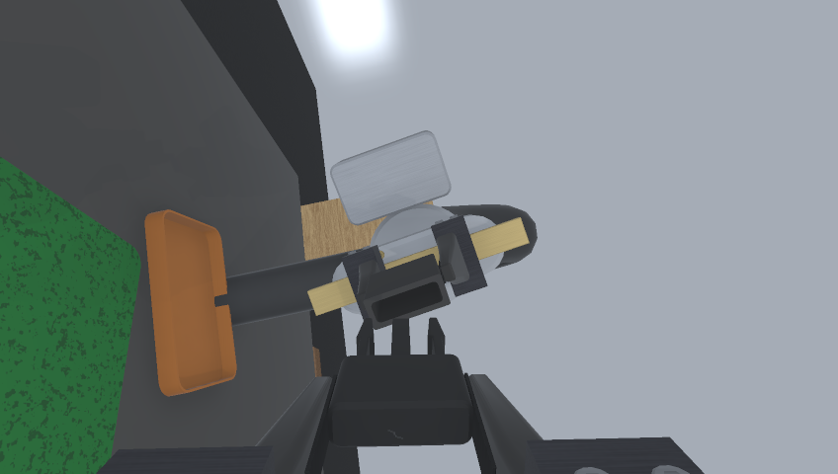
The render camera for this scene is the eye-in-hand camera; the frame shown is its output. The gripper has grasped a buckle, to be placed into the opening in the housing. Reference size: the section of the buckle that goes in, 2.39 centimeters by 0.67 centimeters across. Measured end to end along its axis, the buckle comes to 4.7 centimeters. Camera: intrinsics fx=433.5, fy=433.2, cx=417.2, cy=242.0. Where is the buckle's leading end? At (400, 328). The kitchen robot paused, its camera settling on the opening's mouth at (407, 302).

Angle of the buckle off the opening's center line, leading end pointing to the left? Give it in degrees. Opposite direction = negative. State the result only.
0

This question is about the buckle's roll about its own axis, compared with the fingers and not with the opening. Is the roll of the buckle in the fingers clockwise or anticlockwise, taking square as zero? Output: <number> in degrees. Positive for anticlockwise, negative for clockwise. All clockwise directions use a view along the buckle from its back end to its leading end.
0

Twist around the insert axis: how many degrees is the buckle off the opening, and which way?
20°, clockwise

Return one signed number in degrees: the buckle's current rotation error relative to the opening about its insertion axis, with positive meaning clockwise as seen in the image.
20

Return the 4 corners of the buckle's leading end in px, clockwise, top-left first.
(364, 318), (437, 317), (436, 338), (364, 339)

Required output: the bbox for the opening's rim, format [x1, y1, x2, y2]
[369, 280, 444, 323]

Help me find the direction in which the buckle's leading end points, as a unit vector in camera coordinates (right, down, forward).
[-0.04, -0.20, 0.98]

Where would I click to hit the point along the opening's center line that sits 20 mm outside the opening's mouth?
(408, 323)

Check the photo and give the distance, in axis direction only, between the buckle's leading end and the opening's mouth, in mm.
26.4 mm

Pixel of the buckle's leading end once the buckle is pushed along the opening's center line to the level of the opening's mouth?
(400, 299)

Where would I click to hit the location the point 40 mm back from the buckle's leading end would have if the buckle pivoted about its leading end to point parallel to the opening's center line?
(401, 404)
